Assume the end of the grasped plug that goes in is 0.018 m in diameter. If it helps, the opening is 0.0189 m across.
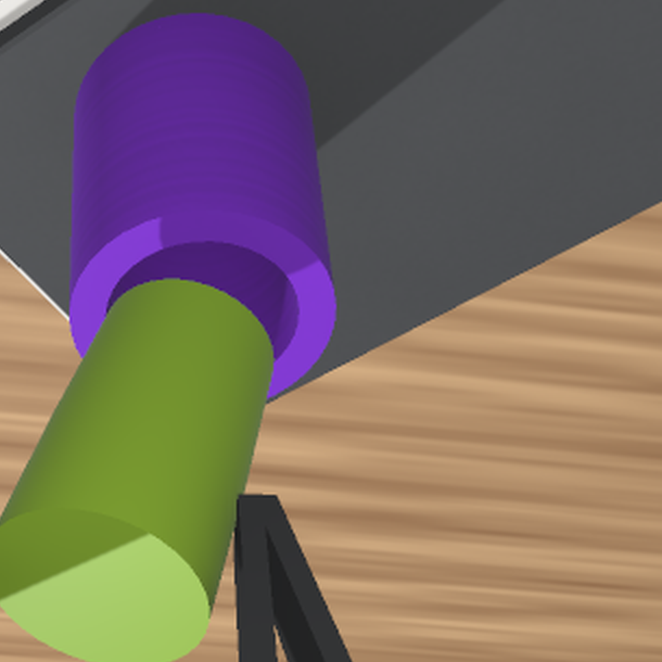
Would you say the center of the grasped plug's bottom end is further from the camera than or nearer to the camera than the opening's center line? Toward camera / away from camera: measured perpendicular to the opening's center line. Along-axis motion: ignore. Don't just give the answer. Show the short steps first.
Tip at [188, 349], opening at [202, 318]
Gap along the axis ≈ 9.9 mm
Pushed straight in, it lands at [185, 278]
Its miss has a component of 40.3 px nearer to the camera
Scale that way ≈ 7.96 px/mm
Offset = 40.3 / 7.96 = 5.1 mm
So: nearer
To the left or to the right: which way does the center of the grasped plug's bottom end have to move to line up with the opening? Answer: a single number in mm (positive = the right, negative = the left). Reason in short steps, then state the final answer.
Tip at [188, 349], opening at [202, 318]
Gap along the axis ≈ 9.9 mm
Pushed straight in, it lands at [185, 278]
Its miss has a component of 15.3 px to the left
Scale that way ≈ 10.37 px/mm
Offset = 15.3 / 10.37 = 1.5 mm
So: 1.5
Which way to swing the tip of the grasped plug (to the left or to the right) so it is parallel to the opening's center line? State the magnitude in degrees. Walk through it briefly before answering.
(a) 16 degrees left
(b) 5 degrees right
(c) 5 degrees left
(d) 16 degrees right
Tip at [188, 349]
30 mm back along its center line: [95, 591]
If it were straight, that would be at [198, 604]
The difference has a component of 102.7 px to the left
At about 12.43 px/mm, that's 102.7 / 12.43 = 8.3 mm
Its back end leans asin(8.3 / 30) = 16° that way, so its tip points to the right
So: a
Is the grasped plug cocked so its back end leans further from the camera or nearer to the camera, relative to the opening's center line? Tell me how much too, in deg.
2 degrees nearer
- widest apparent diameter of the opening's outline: 193 px
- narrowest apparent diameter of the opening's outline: 146 px
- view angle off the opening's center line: 41 degrees
